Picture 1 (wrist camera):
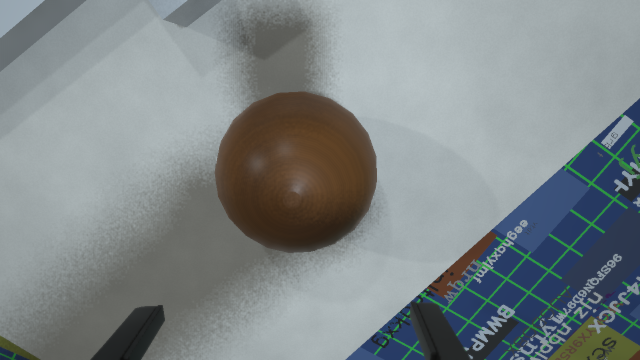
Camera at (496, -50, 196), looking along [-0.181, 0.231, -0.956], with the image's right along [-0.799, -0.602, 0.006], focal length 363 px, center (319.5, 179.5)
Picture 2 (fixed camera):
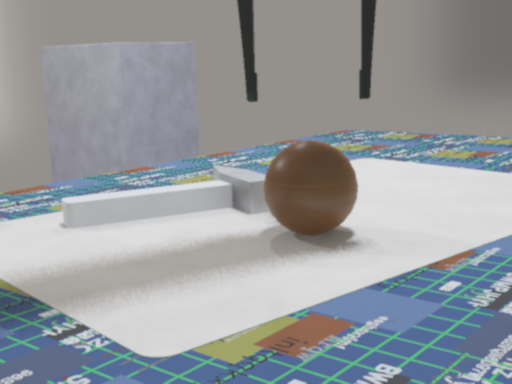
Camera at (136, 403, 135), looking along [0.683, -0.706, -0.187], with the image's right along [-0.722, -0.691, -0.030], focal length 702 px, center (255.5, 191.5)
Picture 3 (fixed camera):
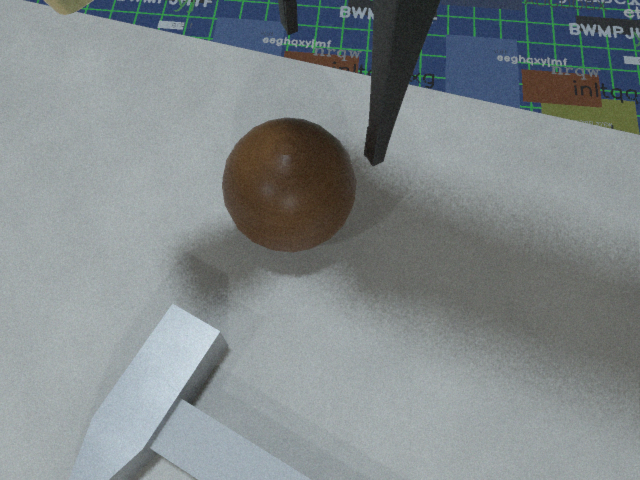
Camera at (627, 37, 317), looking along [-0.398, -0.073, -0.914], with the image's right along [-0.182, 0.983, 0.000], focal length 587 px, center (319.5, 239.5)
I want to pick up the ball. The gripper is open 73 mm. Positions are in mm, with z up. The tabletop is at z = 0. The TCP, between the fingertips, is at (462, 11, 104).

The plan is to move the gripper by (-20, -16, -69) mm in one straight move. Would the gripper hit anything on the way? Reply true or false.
true

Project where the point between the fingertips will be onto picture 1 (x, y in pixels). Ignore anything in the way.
(352, 217)

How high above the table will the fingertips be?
35 mm

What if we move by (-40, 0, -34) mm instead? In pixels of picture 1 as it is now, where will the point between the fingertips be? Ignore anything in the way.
(373, 306)

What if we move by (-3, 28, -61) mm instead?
(268, 272)
